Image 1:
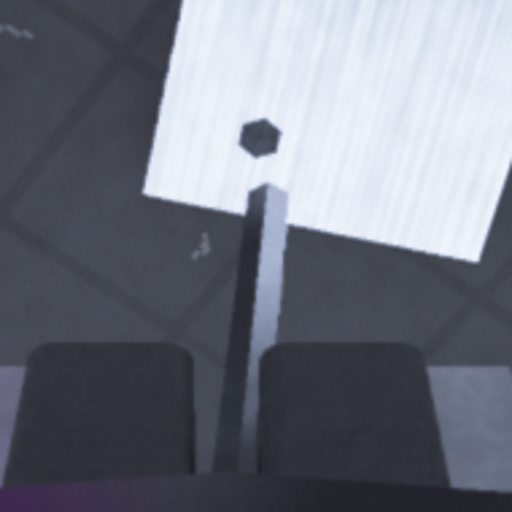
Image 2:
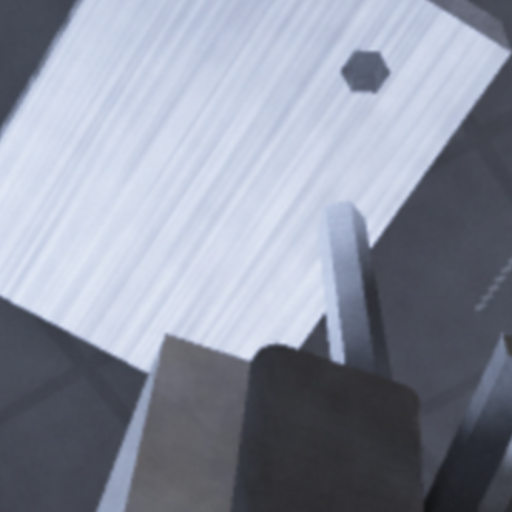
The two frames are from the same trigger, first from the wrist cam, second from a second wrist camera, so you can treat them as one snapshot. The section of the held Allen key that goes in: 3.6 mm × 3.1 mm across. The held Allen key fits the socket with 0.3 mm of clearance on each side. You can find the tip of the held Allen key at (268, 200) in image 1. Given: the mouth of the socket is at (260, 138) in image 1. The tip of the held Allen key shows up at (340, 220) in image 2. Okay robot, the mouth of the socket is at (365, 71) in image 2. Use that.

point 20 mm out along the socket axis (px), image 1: (256, 245)
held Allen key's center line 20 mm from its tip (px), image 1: (253, 342)
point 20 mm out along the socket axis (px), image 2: (373, 169)
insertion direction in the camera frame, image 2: [-0.04, -0.46, 0.89]
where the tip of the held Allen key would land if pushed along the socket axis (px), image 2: (336, 114)
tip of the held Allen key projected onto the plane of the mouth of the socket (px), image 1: (270, 93)
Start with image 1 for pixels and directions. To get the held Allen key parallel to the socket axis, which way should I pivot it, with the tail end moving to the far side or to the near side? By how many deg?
1° to the near side
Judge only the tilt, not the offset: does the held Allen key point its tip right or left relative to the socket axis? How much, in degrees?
2° right
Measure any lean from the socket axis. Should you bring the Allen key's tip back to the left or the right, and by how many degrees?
The left, 2°
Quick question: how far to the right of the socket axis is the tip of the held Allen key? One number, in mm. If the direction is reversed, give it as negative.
1
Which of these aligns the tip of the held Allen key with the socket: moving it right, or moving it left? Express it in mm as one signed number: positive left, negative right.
1
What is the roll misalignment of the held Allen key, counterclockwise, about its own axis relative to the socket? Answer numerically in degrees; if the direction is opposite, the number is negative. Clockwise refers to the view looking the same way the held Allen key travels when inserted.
12
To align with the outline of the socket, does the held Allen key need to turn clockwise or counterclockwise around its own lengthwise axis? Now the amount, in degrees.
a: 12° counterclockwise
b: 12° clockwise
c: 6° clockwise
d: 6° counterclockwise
b
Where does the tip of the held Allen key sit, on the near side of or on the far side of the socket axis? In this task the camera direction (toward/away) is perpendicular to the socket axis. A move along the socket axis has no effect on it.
near side
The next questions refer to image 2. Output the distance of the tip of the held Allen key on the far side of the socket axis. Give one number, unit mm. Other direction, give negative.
4
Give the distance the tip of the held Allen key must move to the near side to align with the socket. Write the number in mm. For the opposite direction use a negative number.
4
